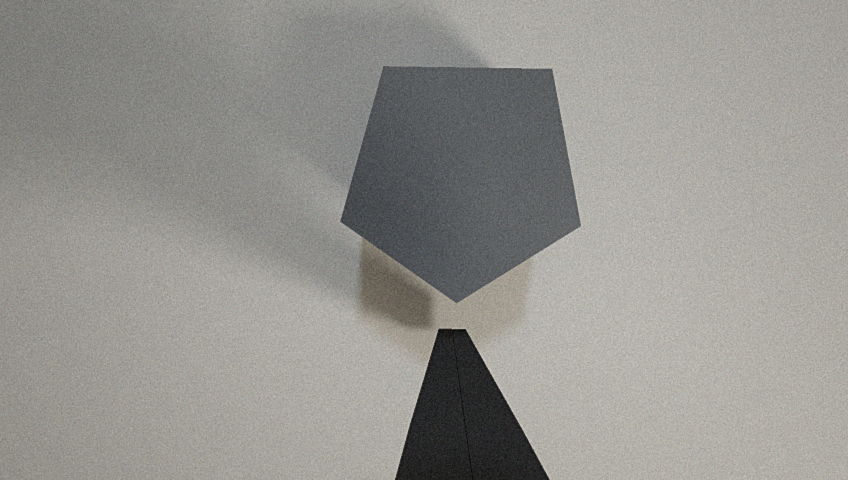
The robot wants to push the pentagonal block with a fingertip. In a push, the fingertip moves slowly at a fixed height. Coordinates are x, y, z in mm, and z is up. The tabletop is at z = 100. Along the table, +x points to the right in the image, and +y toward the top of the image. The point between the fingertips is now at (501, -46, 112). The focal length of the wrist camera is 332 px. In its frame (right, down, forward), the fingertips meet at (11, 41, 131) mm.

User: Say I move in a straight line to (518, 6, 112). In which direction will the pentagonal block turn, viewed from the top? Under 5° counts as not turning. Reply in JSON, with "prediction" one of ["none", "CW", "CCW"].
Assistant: {"prediction": "CCW"}
